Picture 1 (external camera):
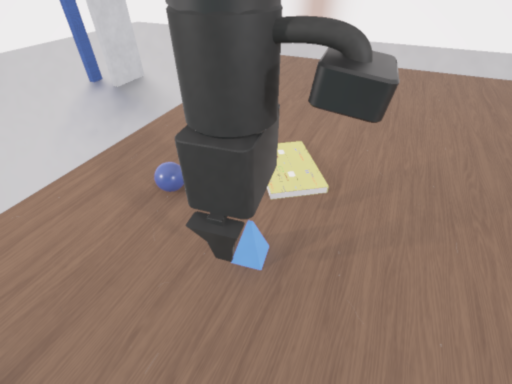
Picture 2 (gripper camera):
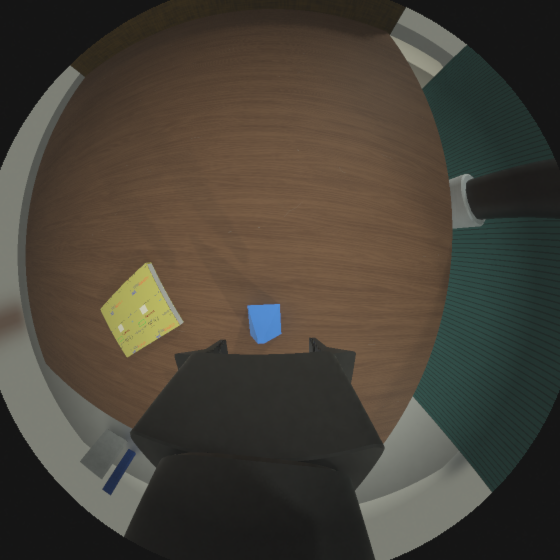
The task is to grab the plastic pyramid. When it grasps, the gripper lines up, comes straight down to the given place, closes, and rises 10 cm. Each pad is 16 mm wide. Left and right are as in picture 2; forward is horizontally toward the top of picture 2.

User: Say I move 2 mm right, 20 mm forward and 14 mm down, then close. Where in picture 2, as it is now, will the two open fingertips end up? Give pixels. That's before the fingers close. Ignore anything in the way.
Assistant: (231, 321) and (309, 319)

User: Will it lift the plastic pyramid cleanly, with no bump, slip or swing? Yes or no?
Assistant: Yes

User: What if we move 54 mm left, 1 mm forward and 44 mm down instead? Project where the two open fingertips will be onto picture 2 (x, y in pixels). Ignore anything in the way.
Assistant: (193, 326) and (253, 326)

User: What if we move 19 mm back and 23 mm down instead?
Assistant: (234, 352) and (304, 350)

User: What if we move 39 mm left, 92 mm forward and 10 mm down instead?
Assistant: (185, 246) and (264, 240)

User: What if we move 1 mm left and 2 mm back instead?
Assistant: (226, 348) and (307, 346)
